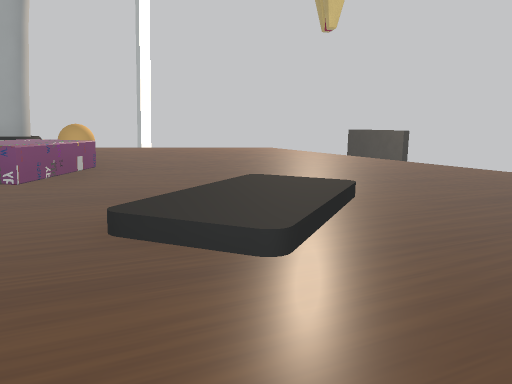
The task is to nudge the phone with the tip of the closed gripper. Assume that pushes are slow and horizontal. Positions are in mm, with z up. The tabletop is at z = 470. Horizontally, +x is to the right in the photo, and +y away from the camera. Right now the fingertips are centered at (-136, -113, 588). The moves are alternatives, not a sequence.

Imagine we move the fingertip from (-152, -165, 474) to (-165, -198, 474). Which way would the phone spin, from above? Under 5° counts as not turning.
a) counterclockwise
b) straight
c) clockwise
b

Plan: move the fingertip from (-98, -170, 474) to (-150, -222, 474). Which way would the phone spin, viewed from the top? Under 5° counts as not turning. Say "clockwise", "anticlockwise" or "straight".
straight

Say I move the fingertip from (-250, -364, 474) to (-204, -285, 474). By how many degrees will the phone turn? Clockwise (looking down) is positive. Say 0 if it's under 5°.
0

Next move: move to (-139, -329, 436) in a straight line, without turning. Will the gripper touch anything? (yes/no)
yes

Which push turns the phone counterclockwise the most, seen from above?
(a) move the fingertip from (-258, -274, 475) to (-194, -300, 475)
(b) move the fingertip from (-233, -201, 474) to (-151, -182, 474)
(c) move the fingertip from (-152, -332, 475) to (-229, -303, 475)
(a)
